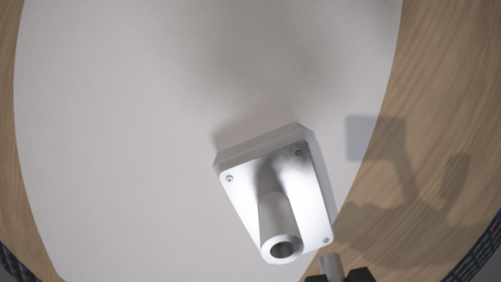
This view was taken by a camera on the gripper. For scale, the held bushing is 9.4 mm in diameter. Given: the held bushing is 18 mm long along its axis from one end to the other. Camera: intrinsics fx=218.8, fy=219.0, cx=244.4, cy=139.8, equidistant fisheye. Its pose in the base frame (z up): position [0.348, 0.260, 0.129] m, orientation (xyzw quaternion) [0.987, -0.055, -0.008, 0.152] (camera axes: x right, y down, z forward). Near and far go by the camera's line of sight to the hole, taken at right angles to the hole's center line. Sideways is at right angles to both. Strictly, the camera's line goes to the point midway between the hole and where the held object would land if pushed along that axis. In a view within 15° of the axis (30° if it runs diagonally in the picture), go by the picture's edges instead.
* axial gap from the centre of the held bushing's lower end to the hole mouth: 0.0075 m
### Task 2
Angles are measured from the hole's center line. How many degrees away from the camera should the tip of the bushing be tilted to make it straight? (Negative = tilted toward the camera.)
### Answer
7°
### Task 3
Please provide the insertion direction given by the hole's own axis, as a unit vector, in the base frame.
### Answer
[0.00, 0.00, -1.00]
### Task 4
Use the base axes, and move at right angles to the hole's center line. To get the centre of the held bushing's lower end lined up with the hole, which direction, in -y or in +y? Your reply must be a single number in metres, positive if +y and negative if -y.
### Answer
0.0019
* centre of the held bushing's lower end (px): (328, 258)
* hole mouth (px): (282, 250)
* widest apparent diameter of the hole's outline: 26 px
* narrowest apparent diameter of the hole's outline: 17 px
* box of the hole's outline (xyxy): [269, 241, 295, 258]
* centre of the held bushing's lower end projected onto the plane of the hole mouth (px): (324, 246)
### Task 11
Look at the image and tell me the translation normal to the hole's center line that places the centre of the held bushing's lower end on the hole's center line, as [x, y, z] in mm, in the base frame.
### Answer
[-18.8, 1.9, 0.0]
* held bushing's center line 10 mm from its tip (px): (333, 278)
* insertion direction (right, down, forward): [0.00, -0.30, 0.95]
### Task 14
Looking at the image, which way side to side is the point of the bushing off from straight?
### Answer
Right
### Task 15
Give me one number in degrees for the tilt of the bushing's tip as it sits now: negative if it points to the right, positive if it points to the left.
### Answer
-6°
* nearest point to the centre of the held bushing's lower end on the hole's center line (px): (285, 263)
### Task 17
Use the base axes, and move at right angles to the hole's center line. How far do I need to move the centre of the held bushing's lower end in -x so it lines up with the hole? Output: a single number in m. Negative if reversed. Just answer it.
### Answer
0.0188
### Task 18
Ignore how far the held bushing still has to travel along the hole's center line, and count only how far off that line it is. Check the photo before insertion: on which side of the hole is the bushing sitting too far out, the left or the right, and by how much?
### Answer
The right, 17.8 mm
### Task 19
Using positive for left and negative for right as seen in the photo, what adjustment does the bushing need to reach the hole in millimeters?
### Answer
+17.8 mm
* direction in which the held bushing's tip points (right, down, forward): [0.05, -0.44, 0.90]
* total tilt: 9°
